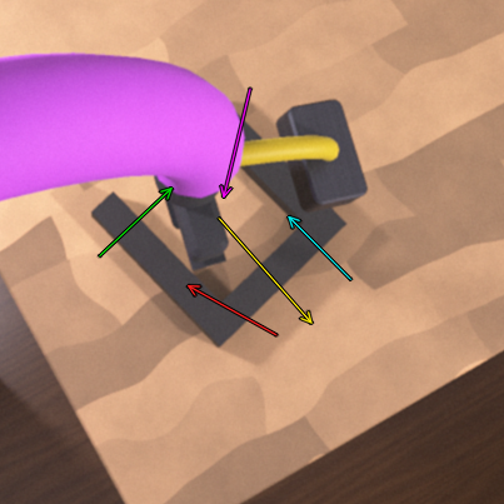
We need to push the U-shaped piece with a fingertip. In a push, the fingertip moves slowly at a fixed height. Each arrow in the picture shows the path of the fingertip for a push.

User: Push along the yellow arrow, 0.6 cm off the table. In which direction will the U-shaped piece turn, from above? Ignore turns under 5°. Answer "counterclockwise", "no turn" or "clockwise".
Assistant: no turn
